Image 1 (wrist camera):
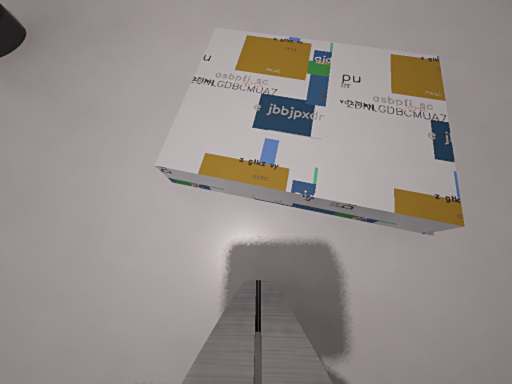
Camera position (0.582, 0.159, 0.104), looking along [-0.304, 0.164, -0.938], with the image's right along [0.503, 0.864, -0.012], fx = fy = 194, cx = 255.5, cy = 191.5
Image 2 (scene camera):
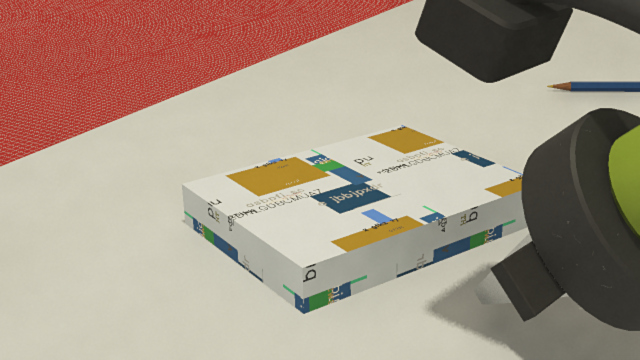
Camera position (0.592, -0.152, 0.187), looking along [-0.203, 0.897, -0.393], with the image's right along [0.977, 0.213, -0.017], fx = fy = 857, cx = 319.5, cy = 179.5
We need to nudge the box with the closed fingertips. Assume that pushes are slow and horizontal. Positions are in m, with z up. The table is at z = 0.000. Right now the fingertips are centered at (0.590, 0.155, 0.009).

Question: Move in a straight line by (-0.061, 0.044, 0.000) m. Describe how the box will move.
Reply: It slides, and turns clockwise by about 10° (seen from above).
